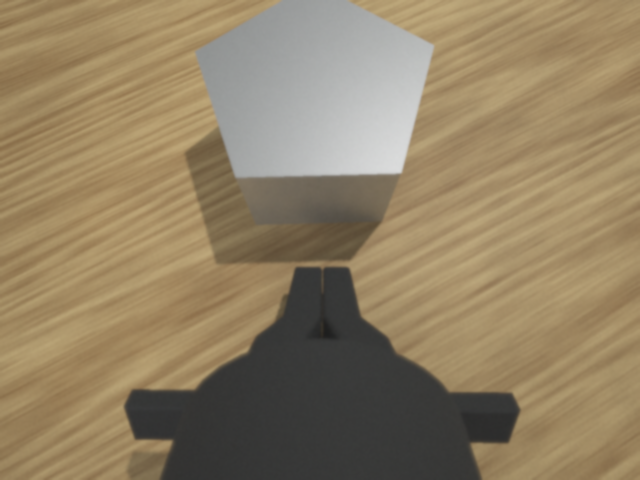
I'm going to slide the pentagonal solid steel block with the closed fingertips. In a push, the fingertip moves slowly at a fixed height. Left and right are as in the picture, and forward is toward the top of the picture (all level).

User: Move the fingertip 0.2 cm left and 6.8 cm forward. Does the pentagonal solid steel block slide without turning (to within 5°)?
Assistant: Yes.

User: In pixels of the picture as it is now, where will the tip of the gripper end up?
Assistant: (316, 124)

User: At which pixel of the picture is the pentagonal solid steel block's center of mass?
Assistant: (316, 117)
